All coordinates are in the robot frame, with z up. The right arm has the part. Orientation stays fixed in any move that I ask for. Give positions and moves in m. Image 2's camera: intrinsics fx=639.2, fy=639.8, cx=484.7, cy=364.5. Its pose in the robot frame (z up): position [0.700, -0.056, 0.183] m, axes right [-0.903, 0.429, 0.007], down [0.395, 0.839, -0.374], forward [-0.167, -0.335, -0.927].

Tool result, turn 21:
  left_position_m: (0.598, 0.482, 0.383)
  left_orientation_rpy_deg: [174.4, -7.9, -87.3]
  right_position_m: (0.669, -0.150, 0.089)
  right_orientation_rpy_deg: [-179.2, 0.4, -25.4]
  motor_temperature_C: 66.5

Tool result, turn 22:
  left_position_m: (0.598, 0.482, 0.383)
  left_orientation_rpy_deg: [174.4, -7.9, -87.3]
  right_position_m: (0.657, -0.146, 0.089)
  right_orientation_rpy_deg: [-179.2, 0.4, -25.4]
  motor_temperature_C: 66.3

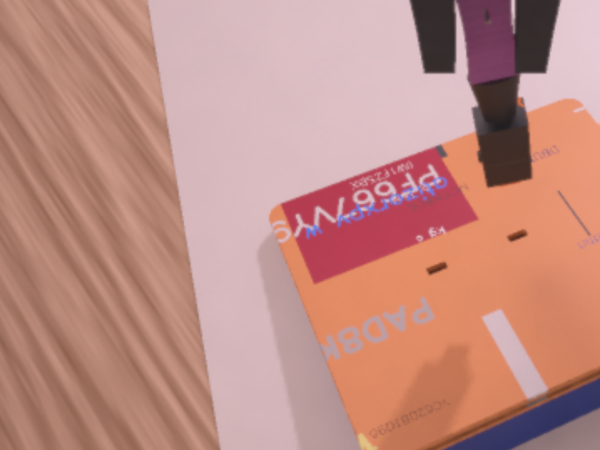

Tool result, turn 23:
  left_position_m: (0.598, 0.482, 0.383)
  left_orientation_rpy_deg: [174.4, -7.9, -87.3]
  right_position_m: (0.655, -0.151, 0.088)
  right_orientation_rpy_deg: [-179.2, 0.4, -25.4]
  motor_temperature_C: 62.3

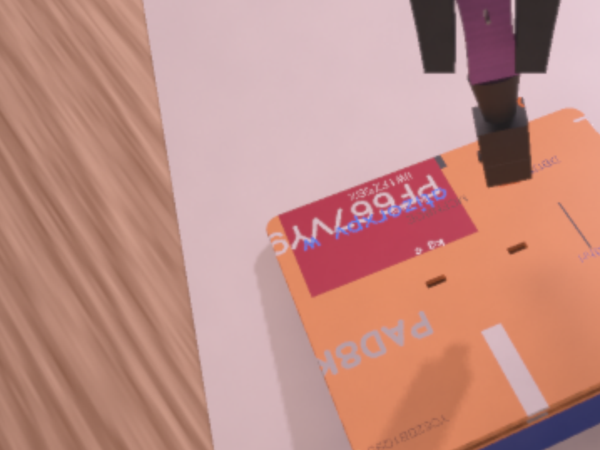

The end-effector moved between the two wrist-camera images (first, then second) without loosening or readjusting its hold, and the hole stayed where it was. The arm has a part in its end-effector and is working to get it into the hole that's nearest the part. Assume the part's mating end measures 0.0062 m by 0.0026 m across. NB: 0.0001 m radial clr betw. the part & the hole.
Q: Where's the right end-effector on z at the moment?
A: 0.088

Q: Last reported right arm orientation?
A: [-179.2, 0.4, -25.4]
